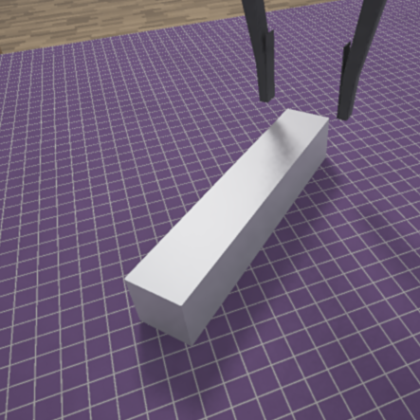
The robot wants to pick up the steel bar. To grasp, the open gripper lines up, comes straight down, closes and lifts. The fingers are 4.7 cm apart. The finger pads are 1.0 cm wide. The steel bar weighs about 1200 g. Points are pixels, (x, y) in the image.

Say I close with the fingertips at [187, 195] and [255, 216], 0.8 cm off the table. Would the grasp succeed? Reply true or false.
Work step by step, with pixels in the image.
Way in: a finger hits the steel bar at [258, 181].
Answer: false
